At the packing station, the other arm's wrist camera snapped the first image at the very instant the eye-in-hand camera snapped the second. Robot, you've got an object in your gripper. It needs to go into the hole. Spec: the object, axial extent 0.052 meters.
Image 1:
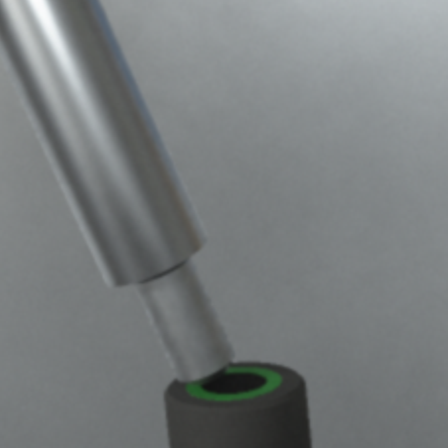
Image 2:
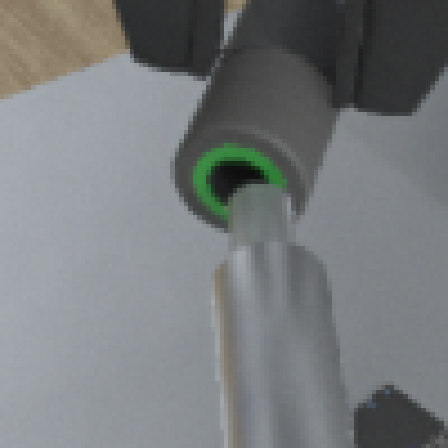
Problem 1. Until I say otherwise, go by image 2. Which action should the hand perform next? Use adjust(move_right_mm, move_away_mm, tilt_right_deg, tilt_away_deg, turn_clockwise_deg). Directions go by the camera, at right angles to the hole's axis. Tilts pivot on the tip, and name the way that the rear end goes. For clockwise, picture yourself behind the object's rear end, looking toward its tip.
adjust(-2.1, -0.4, -17, 5, 0)
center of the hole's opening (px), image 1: (233, 383)
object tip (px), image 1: (209, 373)
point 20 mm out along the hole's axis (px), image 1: (210, 153)
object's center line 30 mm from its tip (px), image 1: (64, 57)
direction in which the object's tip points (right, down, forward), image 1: [0.42, 0.90, 0.11]
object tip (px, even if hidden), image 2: (258, 202)
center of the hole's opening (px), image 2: (239, 184)
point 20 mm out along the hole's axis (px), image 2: (176, 338)
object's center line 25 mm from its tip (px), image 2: (284, 408)
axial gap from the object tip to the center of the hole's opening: 0.8 mm
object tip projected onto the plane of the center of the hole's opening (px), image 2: (260, 196)
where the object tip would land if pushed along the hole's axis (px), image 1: (210, 382)

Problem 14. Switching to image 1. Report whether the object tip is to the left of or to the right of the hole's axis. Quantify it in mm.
left, 2.0 mm

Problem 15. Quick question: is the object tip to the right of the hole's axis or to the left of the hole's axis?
left
